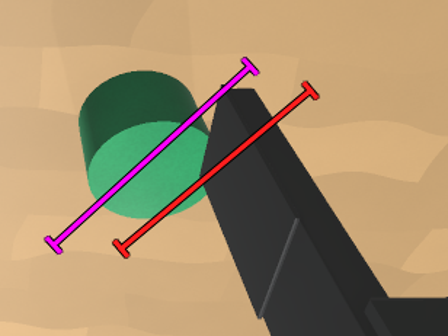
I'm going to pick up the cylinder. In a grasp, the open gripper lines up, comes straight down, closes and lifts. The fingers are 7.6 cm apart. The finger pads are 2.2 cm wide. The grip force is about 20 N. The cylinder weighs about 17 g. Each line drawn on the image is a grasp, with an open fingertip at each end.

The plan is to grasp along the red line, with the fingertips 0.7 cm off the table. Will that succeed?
No
